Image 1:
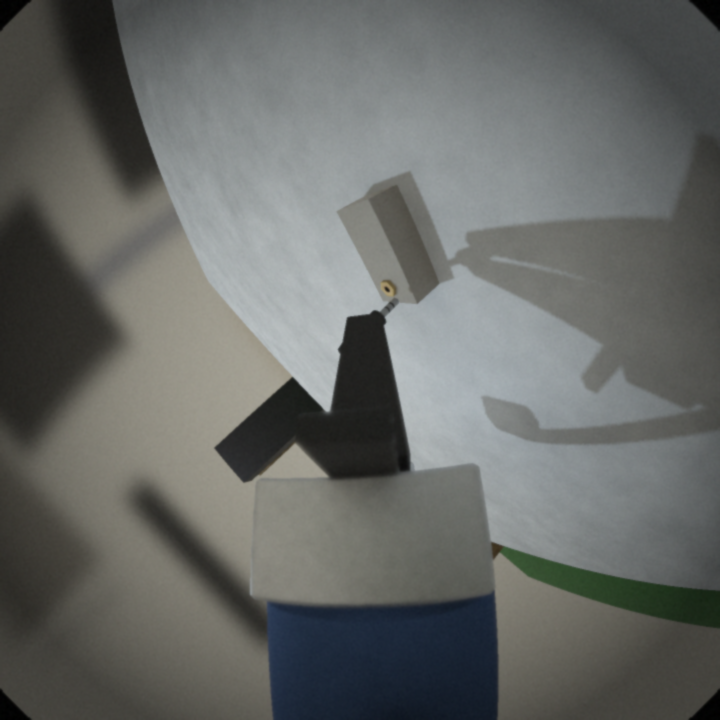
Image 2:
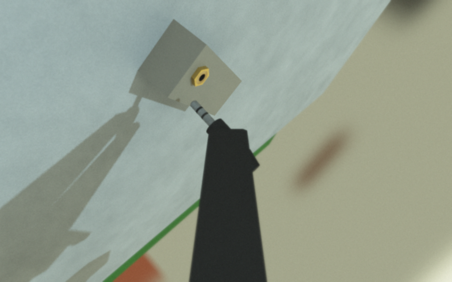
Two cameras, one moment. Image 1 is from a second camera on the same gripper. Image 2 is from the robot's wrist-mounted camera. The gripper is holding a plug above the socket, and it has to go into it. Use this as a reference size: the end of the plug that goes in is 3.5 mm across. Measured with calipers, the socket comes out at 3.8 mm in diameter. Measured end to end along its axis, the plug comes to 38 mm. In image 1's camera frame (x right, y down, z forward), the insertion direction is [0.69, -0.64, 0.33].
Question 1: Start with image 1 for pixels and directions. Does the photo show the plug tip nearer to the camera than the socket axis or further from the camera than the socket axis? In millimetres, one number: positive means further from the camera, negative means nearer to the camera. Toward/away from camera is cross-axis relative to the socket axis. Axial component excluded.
-8.2
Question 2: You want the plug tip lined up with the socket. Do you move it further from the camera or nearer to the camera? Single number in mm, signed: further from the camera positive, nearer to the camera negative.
8.2
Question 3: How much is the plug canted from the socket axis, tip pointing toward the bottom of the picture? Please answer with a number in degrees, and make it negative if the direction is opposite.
-3
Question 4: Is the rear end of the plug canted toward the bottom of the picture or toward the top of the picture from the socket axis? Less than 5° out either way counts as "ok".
ok
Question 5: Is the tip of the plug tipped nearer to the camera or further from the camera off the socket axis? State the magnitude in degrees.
Further, 5°
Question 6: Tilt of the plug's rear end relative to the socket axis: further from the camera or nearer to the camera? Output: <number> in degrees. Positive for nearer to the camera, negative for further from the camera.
5
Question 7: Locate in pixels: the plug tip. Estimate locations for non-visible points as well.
(396, 300)
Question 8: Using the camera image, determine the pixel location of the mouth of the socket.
(387, 289)
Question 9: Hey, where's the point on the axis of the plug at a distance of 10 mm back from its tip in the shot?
(384, 312)
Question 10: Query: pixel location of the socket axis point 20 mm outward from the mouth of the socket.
(359, 312)
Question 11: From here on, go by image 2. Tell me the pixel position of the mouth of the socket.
(201, 77)
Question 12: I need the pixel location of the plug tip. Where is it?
(192, 102)
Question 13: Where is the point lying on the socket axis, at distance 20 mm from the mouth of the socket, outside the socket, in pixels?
(235, 105)
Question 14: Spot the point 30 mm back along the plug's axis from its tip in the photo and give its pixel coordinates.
(240, 154)
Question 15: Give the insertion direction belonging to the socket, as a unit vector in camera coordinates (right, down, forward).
[-0.72, -0.64, 0.26]
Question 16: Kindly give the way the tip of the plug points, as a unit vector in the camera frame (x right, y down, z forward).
[-0.66, -0.71, 0.24]
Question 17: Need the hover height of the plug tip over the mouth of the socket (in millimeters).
5.0 mm
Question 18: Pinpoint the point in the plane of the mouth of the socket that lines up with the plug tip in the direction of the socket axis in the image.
(184, 95)
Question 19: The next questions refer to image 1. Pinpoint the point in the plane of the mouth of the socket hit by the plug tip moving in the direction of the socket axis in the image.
(403, 294)
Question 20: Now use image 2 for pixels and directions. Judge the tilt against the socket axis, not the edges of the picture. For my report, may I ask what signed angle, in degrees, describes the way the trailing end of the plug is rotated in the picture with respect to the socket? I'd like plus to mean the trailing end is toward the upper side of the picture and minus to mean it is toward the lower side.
-6°
